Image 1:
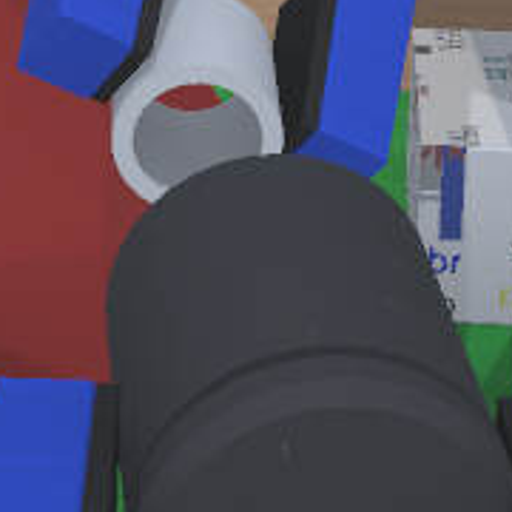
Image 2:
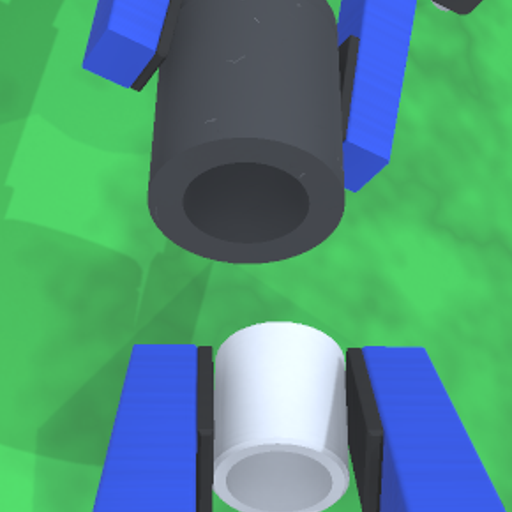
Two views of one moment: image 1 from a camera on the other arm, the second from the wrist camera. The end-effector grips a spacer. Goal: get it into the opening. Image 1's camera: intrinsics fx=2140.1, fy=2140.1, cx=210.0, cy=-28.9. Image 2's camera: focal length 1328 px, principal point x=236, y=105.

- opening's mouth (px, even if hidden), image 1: x=269, y=303
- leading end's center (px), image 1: x=197, y=140
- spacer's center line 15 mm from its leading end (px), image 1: x=192, y=58
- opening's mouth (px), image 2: x=246, y=204
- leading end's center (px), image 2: x=280, y=364
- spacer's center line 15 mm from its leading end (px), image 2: x=279, y=480
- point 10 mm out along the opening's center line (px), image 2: x=244, y=269
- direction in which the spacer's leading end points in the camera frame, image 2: [0.03, -0.65, 0.76]
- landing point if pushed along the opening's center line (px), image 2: x=280, y=202
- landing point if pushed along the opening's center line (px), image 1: x=225, y=274
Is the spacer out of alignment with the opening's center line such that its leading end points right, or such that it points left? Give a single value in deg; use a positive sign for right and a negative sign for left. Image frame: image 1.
-4.0
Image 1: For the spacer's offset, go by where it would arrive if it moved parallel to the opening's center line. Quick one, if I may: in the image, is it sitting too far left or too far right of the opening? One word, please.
left
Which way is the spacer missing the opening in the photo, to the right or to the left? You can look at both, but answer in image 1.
It's missing it to the left.
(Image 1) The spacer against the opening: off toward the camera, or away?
toward the camera
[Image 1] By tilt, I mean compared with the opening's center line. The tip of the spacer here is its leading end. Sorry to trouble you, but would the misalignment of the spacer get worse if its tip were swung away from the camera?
Yes
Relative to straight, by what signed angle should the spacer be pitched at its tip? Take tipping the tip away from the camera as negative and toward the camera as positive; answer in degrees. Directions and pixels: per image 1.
+3.8°
